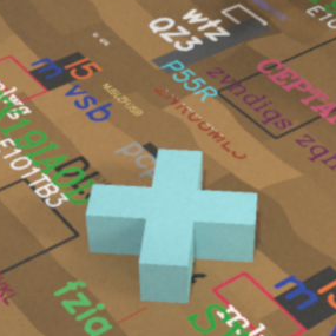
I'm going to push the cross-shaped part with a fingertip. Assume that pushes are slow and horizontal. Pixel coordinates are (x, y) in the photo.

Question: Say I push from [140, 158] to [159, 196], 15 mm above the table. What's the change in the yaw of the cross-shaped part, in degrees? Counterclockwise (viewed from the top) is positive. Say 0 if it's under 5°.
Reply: -8
